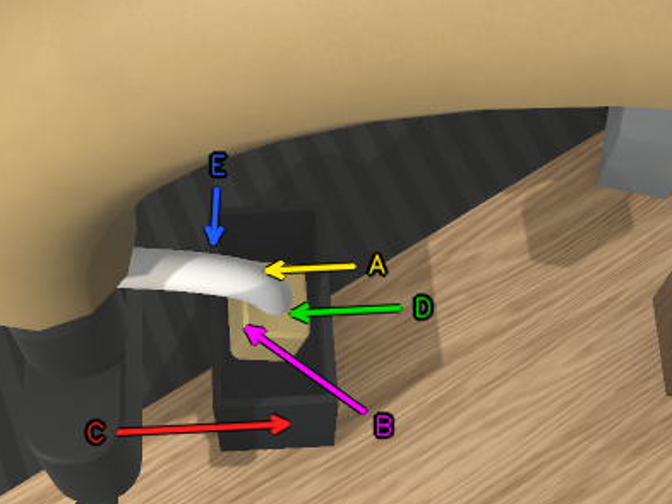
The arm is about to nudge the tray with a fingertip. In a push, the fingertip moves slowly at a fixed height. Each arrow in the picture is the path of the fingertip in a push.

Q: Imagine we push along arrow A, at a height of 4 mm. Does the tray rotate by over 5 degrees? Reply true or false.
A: true

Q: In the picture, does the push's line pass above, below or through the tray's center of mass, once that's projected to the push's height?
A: Above it

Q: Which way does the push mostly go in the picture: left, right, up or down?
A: left
